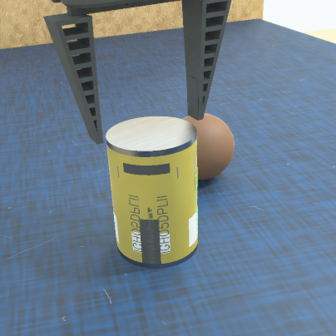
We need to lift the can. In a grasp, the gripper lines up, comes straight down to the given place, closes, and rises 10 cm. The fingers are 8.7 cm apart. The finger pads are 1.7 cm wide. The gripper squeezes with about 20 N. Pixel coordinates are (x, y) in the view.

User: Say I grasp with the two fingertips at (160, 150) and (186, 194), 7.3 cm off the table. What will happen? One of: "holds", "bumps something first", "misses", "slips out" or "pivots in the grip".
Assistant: holds
